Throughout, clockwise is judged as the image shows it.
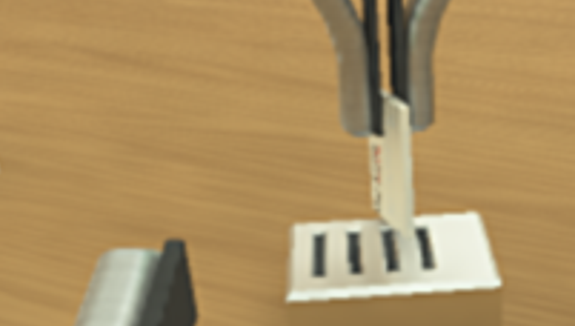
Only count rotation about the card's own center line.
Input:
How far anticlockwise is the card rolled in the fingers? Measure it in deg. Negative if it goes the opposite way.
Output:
9
